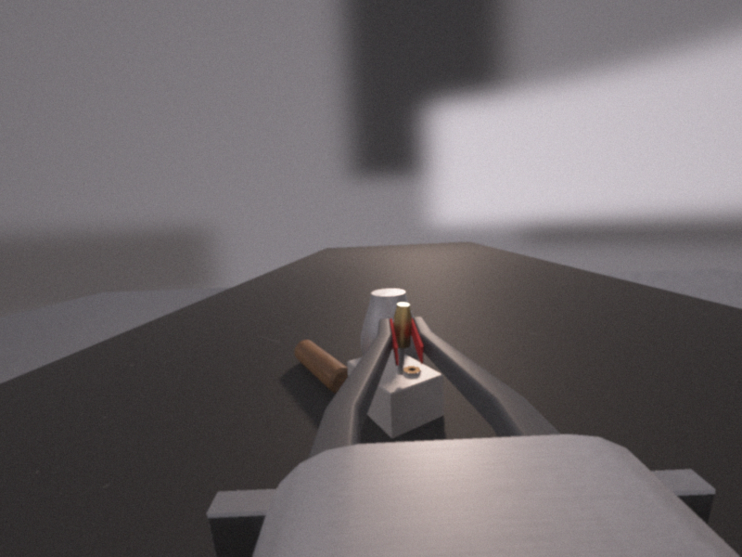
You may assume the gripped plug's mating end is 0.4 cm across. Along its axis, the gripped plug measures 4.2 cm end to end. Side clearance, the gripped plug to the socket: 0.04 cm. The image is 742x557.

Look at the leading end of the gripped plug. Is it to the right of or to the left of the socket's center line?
Left
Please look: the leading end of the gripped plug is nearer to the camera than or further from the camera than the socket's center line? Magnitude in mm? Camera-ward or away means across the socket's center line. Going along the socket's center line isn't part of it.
10 mm nearer
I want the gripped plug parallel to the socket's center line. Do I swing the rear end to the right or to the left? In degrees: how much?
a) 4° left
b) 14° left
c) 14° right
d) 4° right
a
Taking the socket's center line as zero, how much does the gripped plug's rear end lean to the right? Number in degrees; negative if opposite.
4
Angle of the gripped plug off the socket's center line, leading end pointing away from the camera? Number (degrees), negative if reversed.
2
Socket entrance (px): [412, 369]
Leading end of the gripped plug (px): [400, 374]
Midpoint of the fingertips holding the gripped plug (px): [401, 325]
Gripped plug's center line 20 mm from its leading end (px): [401, 341]
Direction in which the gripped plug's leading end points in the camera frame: [-0.02, 0.98, 0.21]
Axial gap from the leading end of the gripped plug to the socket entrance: 2 mm
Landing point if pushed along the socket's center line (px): [400, 377]
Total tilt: 5°
